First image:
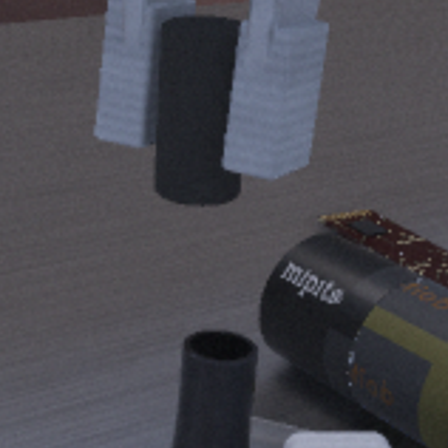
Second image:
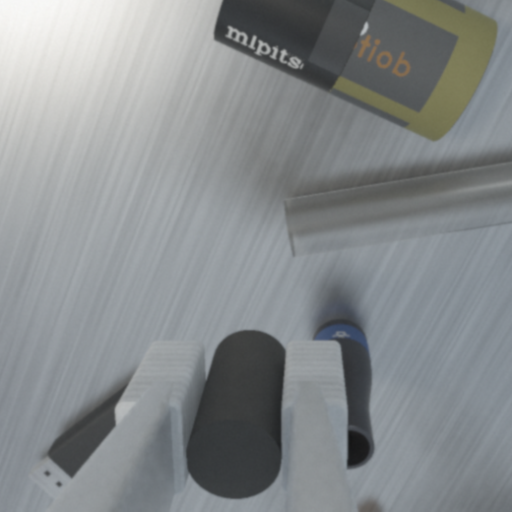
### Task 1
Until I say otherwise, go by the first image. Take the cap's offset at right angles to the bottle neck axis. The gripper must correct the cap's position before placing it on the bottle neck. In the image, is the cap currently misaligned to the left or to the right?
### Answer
To the left

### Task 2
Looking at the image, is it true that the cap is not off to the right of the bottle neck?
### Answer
Yes

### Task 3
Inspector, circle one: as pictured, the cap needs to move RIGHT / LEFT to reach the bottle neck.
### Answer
Right

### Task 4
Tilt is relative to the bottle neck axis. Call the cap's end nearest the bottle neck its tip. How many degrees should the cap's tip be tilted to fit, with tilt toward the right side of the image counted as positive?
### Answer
-2°

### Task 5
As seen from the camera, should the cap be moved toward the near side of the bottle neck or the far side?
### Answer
near

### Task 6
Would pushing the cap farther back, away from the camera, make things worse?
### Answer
Yes

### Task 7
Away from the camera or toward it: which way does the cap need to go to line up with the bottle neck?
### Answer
toward
